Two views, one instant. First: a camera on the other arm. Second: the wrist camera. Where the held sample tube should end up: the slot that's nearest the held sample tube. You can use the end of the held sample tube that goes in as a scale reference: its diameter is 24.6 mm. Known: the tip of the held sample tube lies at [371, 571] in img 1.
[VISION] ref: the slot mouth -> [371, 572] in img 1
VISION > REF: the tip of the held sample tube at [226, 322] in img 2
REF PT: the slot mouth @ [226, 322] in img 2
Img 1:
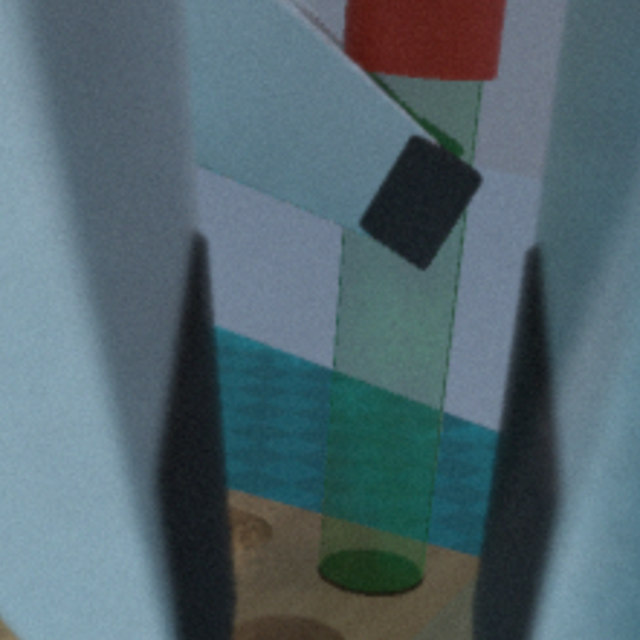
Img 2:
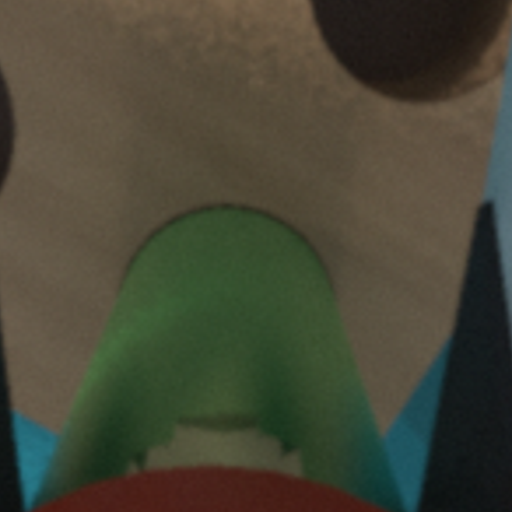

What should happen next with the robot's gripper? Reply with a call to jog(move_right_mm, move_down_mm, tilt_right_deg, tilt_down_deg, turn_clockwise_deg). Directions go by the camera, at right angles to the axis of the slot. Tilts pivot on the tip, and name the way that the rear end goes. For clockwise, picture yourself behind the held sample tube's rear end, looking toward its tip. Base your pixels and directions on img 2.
jog(0.0, 0.0, 0, 0, 0)
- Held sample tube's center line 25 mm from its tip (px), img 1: [380, 470]
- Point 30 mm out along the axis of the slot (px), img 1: [382, 450]
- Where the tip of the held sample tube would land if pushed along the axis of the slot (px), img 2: [226, 322]
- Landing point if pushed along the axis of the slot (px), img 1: [370, 572]
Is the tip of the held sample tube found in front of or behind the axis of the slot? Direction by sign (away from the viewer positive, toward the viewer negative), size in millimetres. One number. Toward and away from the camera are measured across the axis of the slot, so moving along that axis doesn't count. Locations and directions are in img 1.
0
